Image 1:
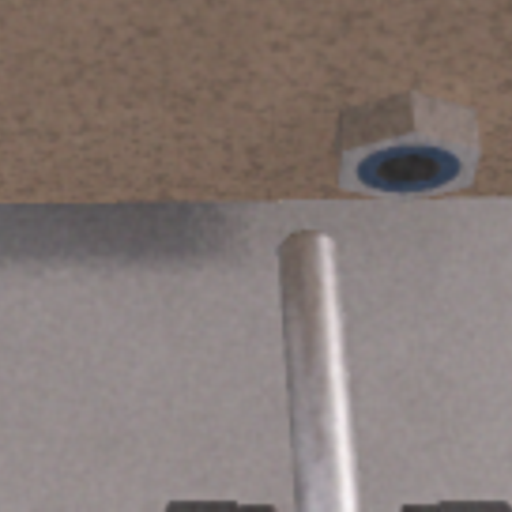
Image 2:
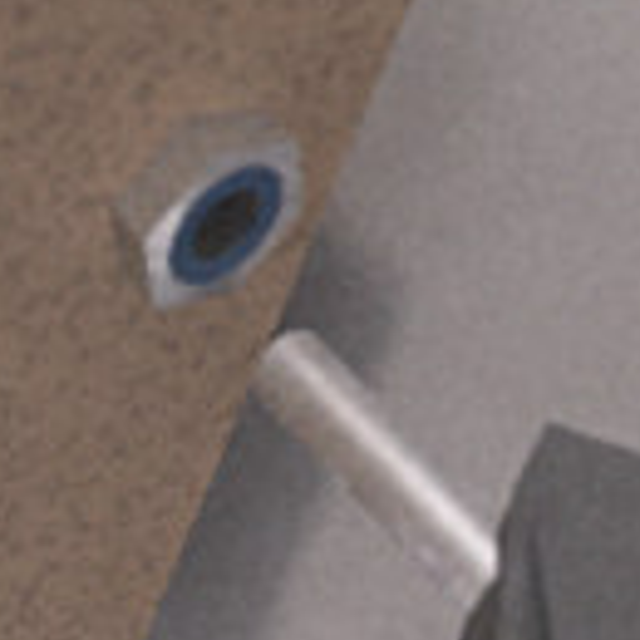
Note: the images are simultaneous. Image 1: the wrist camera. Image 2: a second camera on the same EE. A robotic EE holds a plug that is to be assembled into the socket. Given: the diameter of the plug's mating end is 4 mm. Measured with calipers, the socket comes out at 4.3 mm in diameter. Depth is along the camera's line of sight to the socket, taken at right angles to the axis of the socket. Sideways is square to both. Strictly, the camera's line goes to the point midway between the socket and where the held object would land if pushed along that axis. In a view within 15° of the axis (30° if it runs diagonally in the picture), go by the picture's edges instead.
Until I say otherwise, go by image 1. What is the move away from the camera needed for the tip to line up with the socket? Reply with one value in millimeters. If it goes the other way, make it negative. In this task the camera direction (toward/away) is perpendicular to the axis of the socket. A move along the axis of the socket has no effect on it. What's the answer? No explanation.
-3.6
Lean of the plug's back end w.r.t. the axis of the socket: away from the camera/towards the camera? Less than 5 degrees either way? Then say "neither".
neither
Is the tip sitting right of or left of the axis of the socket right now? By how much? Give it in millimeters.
Left, 7.1 mm
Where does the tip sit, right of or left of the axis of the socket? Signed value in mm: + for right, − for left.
-7.1
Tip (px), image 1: x=306, y=239
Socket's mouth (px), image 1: x=408, y=169
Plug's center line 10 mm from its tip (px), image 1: x=319, y=394
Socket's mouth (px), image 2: x=226, y=224
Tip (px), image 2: x=277, y=356
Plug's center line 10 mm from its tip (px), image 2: x=404, y=486
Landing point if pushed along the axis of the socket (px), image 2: x=243, y=322
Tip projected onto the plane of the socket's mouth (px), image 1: x=304, y=198
